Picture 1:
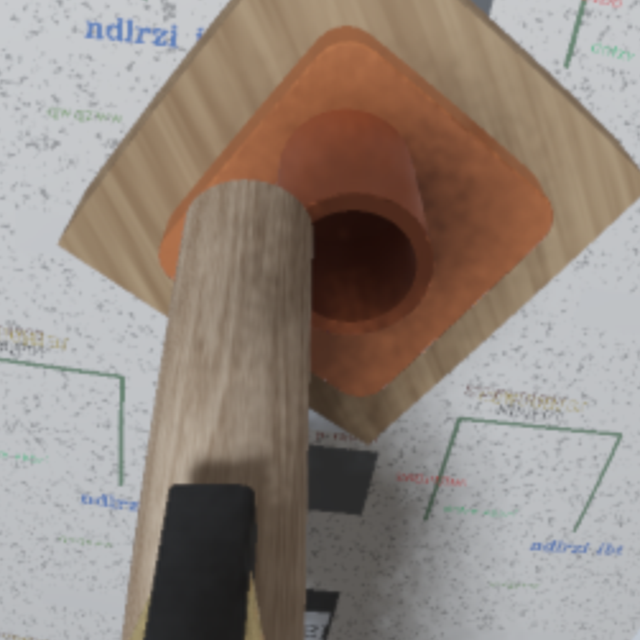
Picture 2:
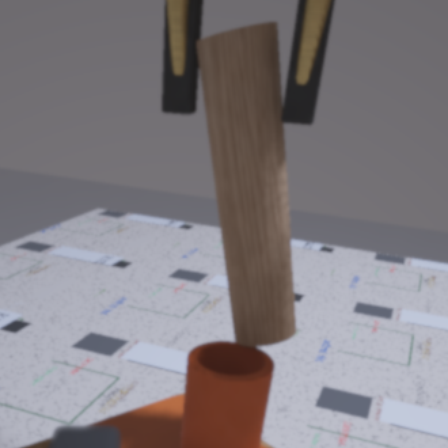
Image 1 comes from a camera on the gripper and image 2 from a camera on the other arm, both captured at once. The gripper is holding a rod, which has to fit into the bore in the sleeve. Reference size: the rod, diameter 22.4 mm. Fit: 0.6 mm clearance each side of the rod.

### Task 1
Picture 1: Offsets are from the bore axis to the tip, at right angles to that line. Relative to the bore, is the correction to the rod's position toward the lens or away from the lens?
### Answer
Away from the lens
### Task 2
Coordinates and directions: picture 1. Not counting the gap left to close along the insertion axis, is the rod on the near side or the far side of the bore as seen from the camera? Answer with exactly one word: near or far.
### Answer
near
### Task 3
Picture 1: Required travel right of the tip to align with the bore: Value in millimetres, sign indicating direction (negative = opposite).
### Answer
+18.8
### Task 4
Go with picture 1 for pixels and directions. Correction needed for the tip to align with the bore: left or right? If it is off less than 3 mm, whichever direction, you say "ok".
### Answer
Right
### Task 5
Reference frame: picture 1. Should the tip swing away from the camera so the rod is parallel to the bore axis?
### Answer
Yes
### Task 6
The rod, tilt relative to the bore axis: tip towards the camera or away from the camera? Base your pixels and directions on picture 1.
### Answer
Towards
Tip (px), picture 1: (248, 229)
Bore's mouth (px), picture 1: (352, 268)
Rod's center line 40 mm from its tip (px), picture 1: (230, 418)
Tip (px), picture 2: (265, 334)
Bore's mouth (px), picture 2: (230, 359)
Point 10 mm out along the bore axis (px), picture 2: (234, 331)
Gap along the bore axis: 2.9 mm
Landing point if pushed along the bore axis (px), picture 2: (263, 341)
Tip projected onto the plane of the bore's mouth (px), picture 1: (249, 222)
